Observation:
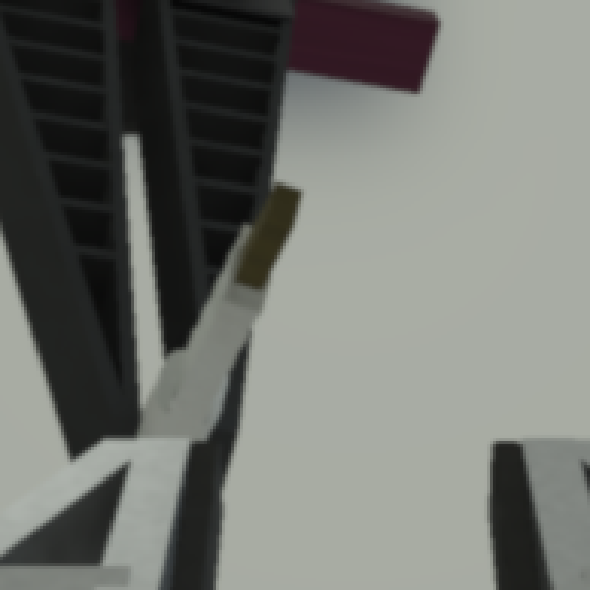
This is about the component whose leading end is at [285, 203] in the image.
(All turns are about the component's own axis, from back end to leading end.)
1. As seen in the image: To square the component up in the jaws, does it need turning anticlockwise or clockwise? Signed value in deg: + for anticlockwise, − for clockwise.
11
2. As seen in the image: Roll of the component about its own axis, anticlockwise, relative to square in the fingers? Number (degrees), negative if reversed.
-11
